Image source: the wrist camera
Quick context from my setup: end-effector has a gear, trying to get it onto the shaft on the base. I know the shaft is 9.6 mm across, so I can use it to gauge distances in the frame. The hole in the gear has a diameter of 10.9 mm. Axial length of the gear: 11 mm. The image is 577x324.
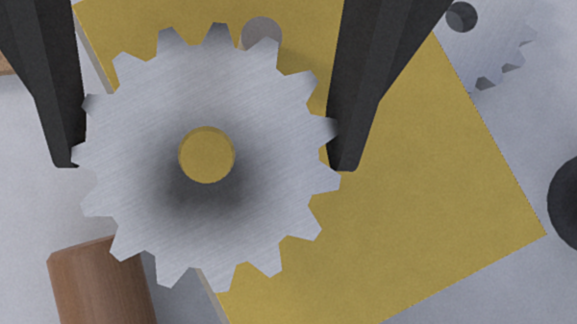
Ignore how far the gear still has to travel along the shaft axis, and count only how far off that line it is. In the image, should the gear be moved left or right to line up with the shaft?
Right
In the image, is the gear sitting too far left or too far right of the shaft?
Left
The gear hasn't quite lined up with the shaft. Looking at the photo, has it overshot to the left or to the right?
It has overshot to the left.
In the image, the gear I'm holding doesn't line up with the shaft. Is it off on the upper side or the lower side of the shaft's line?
lower
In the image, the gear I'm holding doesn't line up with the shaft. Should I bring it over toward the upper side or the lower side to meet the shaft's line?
upper
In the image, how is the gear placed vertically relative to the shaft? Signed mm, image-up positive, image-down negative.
-28.2 mm
